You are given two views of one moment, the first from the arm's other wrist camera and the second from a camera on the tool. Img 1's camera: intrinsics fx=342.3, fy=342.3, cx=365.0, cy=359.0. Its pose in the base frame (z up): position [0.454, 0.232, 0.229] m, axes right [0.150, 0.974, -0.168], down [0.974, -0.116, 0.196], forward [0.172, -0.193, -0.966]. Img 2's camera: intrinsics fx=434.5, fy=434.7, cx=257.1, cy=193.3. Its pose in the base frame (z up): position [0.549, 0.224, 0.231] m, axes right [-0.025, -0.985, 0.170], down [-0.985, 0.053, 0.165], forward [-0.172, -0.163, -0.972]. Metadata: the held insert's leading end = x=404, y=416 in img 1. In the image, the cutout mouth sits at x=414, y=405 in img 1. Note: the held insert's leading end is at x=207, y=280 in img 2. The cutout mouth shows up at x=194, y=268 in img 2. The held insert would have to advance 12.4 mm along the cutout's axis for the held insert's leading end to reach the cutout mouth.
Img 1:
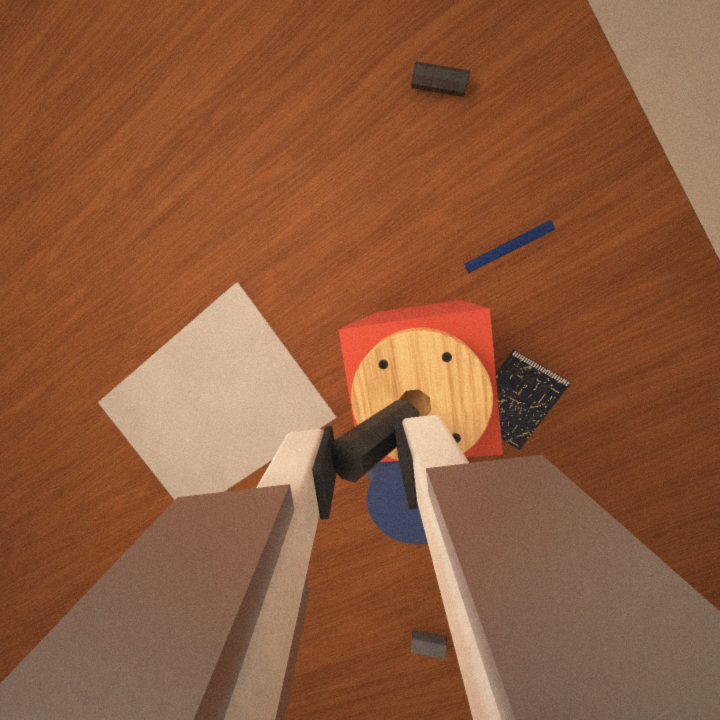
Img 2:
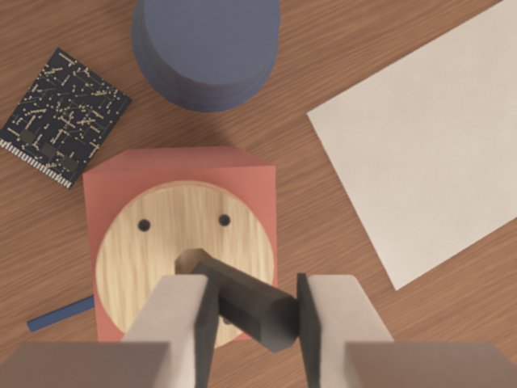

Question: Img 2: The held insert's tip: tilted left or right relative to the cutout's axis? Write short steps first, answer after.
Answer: Tip at x=207, y=280
30 mm back along its center line: x=265, y=314
If it were straight, that would be at x=214, y=325
The difference has a component of 53.2 px right
At about 4.09 px/mm, that's 53.2 / 4.09 = 13.0 mm
Its rear end leans asin(13.0 / 30) = 26° that way, so its tip points left
Answer: Left
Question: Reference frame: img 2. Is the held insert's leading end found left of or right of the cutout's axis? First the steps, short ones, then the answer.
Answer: Tip at x=207, y=280, cutout at x=194, y=268
Gap along the axis ≈ 12.4 mm
Pushed straight in, it lands at x=205, y=266
Its miss has a component of 10.6 px right
Scale that way ≈ 3.04 px/mm
Offset = 10.6 / 3.04 = 3.5 mm
Answer: Right
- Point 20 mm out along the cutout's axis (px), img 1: x=412, y=423
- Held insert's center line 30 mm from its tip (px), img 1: x=358, y=450
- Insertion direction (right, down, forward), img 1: [0.17, -0.20, 0.97]
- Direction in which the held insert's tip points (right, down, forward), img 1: [0.57, -0.23, 0.79]
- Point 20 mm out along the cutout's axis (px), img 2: x=196, y=291
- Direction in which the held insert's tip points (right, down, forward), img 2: [-0.58, -0.12, 0.80]
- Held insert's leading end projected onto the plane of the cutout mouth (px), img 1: x=406, y=406
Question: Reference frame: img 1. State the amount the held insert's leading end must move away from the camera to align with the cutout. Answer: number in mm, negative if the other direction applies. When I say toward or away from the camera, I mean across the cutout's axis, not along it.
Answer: -1.0
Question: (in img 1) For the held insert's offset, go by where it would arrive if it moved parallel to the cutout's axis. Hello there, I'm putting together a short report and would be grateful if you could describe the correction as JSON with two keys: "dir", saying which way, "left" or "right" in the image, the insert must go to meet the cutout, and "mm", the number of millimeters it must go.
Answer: {"dir": "right", "mm": 3.4}
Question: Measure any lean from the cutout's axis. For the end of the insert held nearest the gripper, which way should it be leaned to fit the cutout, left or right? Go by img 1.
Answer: right
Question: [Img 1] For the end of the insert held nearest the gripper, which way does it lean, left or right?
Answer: left
